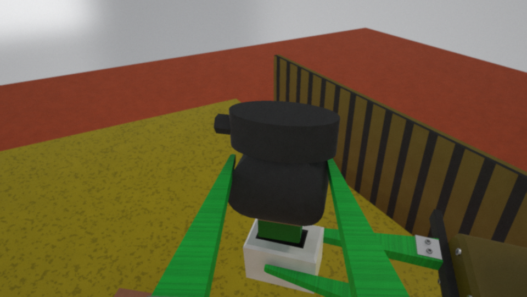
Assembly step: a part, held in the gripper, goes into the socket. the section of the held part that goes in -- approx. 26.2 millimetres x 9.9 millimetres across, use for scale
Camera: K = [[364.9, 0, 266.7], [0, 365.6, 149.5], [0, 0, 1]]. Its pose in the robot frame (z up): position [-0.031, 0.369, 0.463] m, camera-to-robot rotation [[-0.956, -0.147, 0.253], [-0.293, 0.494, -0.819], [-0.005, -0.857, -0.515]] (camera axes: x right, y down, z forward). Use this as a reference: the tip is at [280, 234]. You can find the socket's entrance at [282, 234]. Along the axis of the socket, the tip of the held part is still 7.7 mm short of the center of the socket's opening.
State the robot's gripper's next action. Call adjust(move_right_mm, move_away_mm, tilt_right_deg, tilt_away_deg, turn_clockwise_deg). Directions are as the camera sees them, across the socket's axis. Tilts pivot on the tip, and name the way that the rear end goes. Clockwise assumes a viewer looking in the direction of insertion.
adjust(1.2, 7.1, -2, -6, 4)

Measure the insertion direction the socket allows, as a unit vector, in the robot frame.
[-0.01, -0.09, -1.00]

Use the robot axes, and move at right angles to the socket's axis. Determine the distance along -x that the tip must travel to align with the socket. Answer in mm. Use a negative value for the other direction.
-1

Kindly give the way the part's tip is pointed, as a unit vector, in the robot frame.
[0.00, 0.02, -1.00]

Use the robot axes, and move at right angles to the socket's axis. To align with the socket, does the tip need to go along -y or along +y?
-y

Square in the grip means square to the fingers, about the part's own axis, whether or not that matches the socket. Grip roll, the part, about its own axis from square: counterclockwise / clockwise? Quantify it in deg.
Clockwise, 11°

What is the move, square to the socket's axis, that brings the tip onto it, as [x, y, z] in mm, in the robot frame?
[0.8, -7.1, 0.6]
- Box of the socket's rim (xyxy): [257, 222, 306, 247]
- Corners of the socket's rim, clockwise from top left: [263, 222], [306, 231], [302, 247], [257, 237]
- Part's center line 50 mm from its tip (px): [281, 167]
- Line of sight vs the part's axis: 47°
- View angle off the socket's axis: 41°
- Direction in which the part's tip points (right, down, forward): [0.00, 0.87, 0.50]
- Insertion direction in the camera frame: [0.04, 0.81, 0.58]
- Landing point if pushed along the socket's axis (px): [280, 242]
